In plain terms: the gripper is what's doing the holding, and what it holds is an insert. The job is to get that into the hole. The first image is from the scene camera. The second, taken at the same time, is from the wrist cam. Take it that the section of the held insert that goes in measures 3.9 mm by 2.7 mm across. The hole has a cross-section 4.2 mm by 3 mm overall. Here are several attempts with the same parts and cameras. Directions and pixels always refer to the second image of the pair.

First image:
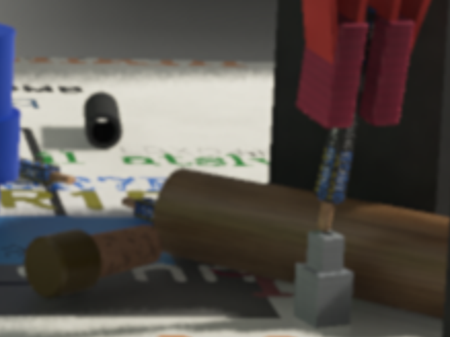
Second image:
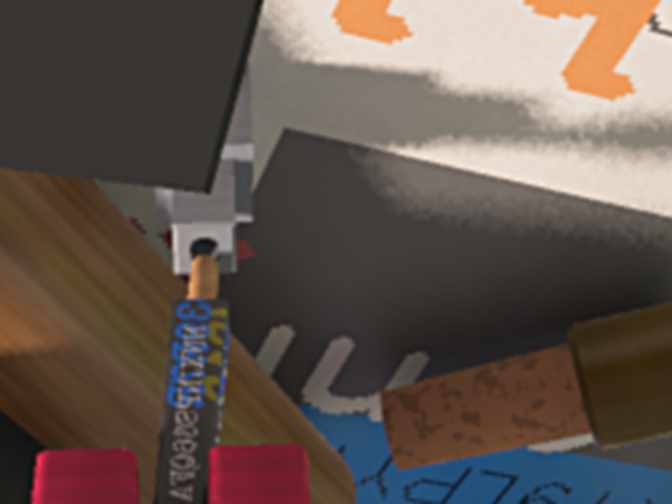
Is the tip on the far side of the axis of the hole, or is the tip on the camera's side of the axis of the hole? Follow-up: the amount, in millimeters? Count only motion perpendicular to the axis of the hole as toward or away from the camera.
1.8 mm to the far side
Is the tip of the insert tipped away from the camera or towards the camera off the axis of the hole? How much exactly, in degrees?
8 degrees away

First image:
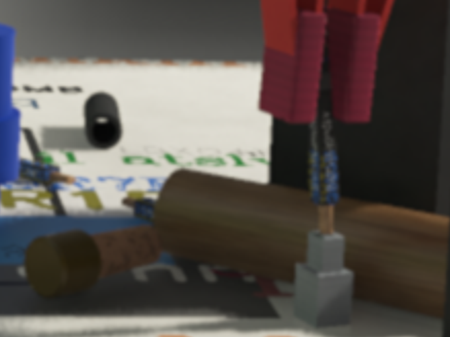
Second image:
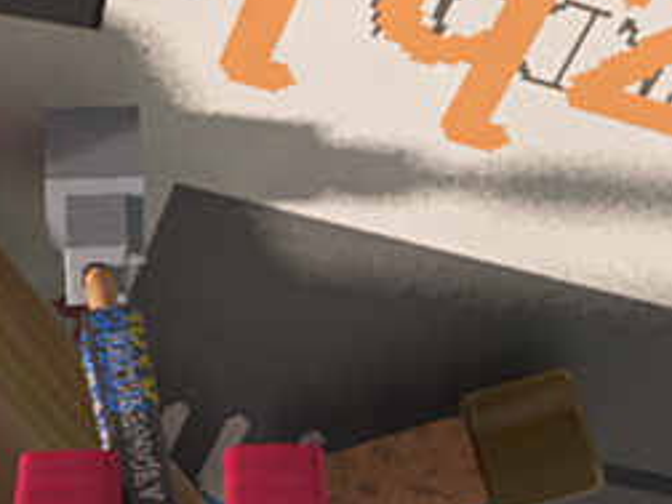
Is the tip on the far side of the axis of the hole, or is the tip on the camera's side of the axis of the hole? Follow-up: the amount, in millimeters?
0.0 mm
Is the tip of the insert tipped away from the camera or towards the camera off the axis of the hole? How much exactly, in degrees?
0 degrees

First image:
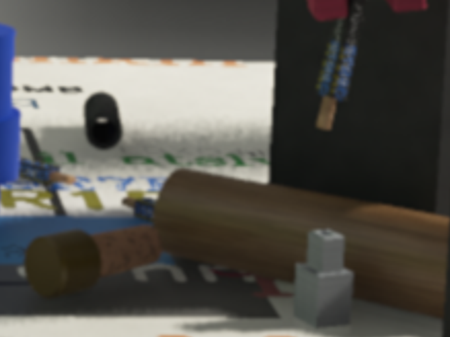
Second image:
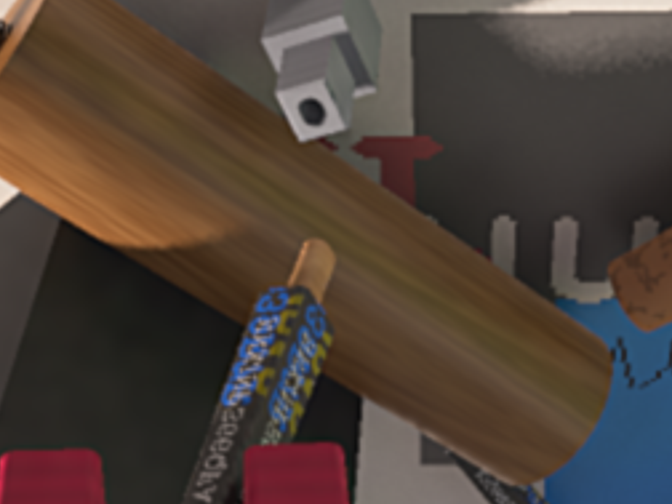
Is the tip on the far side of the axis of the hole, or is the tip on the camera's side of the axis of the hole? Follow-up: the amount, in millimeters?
4.5 mm to the camera's side
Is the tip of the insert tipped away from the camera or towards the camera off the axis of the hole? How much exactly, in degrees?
5 degrees towards

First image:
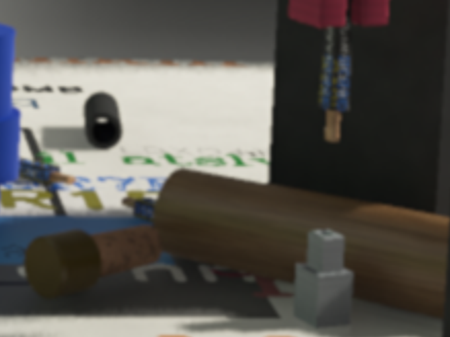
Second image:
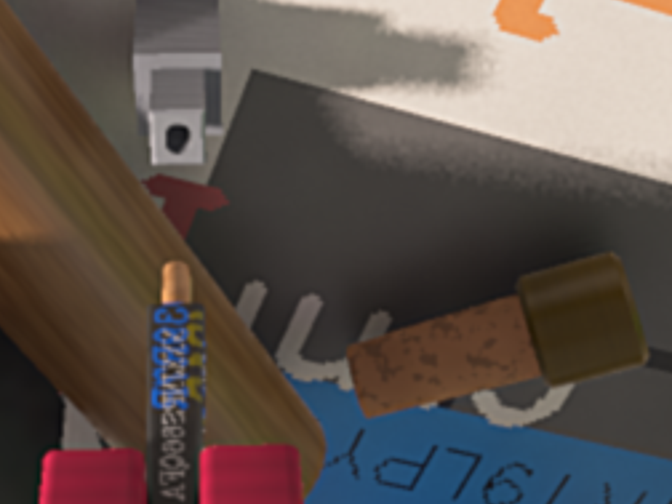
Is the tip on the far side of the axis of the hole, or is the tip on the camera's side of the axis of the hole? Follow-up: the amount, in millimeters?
0.0 mm
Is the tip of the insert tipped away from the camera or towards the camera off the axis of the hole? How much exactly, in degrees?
0 degrees
